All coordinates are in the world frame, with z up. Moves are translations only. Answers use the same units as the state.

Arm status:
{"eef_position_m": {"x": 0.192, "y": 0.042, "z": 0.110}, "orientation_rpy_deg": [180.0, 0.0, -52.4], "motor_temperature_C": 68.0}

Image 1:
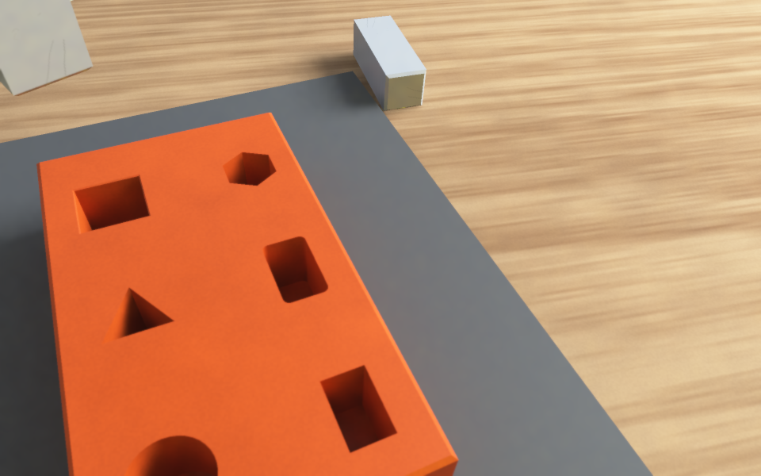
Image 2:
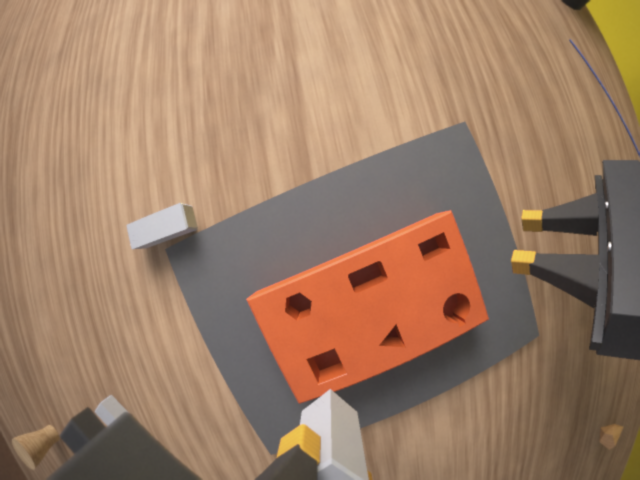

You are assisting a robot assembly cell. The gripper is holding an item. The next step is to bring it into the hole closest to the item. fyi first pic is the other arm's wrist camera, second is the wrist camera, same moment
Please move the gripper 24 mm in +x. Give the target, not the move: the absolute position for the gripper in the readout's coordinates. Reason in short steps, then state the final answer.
Now at {"x": 0.192, "y": 0.042, "z": 0.110}
Move by {"x": 0.024, "y": 0.000, "z": 0.000}
x: 0.192 + 0.024 = 0.216
y: 0.042 + 0.000 = 0.042
z: 0.110 + 0.000 = 0.110
Final answer: {"x": 0.216, "y": 0.042, "z": 0.110}
